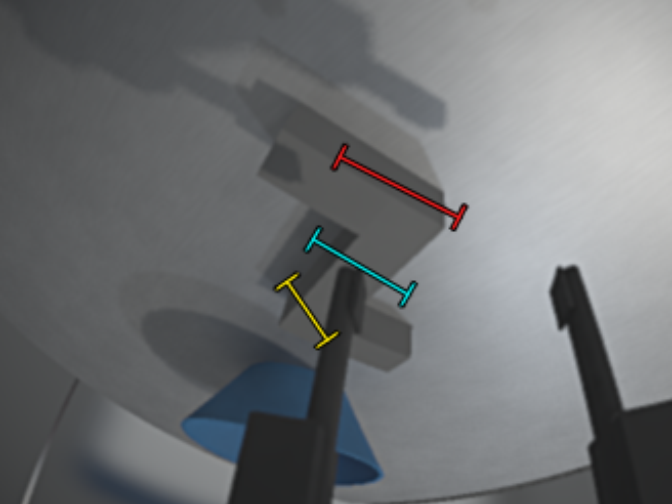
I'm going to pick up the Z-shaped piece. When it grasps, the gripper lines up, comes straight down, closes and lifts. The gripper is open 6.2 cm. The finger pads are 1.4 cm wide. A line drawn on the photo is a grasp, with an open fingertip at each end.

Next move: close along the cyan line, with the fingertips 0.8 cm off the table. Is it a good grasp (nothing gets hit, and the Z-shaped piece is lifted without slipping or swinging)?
Yes.
